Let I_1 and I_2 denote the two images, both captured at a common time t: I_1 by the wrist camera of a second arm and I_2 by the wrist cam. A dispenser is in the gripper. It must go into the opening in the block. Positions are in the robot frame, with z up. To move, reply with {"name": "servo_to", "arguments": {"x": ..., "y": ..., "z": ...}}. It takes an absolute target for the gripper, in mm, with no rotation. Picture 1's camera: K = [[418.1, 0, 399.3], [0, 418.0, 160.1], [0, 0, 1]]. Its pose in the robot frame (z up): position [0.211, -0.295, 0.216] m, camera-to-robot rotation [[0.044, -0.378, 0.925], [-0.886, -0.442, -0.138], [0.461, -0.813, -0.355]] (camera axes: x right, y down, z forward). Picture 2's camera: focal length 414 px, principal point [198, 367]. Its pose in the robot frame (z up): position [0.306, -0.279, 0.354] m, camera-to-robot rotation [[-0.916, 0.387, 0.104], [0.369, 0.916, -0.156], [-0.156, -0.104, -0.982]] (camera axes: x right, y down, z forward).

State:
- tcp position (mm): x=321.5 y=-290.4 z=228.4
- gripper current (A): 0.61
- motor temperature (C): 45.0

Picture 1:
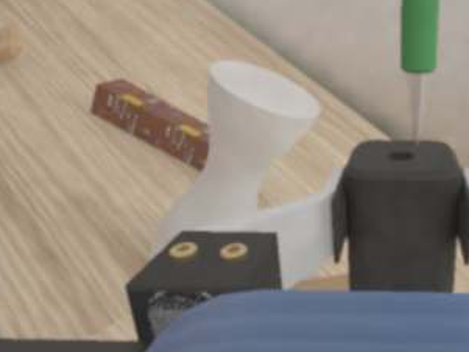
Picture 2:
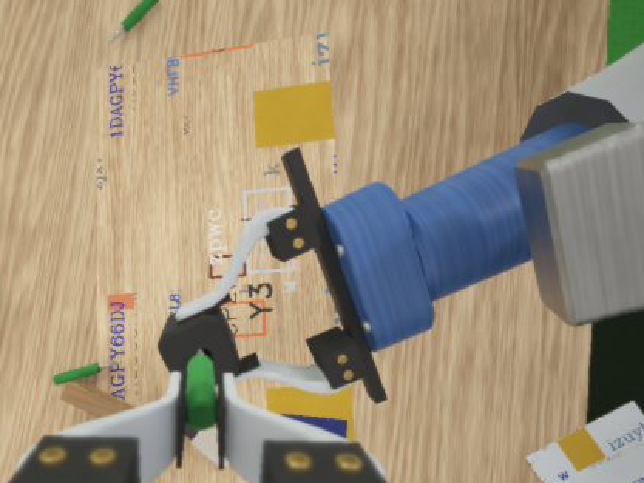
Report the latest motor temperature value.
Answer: 45.0 C
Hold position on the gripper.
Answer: {"name": "servo_to", "arguments": {"x": 321.5, "y": -290.4, "z": 228.4}}
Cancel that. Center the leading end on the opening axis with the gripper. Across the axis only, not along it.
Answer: {"name": "servo_to", "arguments": {"x": 321.8, "y": -286.4, "z": 226.4}}
